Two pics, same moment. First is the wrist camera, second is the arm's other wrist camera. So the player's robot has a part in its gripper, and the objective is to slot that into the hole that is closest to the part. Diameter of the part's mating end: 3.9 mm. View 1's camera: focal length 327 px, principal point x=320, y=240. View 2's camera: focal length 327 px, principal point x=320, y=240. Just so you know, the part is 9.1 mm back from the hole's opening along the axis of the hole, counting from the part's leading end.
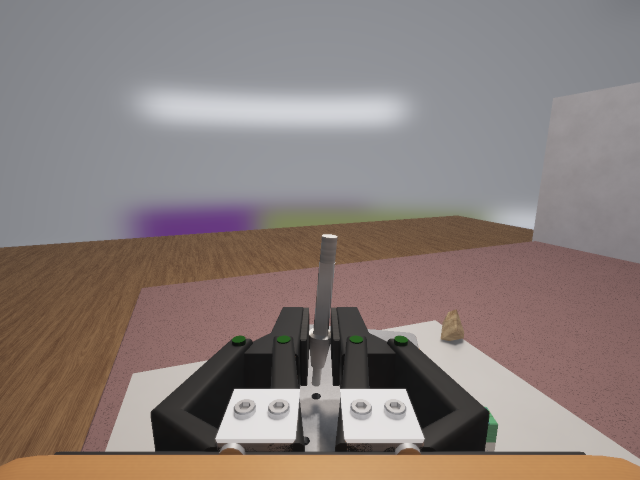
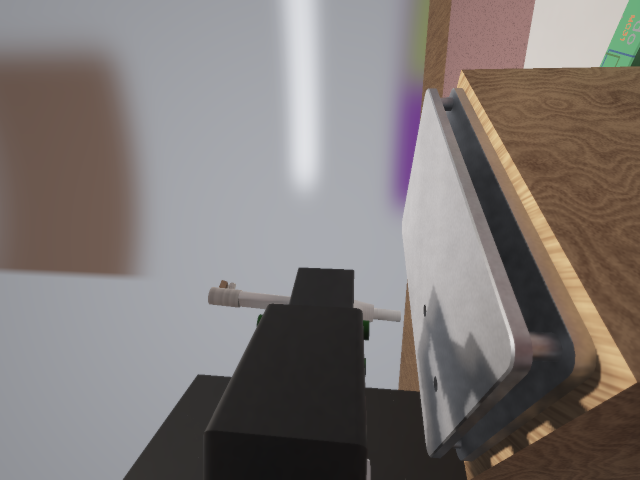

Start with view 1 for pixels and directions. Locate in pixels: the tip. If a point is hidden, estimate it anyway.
x=315, y=383

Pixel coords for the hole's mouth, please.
x=316, y=396

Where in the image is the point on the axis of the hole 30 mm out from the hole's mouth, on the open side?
x=315, y=337

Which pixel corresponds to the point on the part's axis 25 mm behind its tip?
x=320, y=333

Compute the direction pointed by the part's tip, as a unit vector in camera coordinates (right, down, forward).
[-0.08, 0.97, 0.22]

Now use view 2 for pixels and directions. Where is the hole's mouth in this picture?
x=424, y=310

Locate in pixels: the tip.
x=400, y=316

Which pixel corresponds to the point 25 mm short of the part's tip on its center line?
x=329, y=308

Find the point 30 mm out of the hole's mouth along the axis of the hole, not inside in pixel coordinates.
x=341, y=306

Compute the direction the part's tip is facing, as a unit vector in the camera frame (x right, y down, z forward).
[0.99, 0.10, -0.05]

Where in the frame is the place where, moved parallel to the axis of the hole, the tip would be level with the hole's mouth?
x=426, y=317

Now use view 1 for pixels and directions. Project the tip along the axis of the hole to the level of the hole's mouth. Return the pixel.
x=316, y=401

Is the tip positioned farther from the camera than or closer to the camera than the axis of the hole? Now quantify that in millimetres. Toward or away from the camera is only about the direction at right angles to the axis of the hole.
3 mm closer

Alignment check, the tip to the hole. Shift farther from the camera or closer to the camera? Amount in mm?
3 mm farther

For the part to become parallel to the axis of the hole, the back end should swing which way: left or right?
left

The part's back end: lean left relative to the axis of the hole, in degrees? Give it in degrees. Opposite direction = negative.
-5

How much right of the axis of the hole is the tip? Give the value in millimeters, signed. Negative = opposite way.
0

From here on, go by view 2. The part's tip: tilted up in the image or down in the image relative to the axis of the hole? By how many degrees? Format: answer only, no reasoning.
3° down

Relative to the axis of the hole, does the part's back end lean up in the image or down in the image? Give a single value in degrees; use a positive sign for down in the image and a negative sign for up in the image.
-3
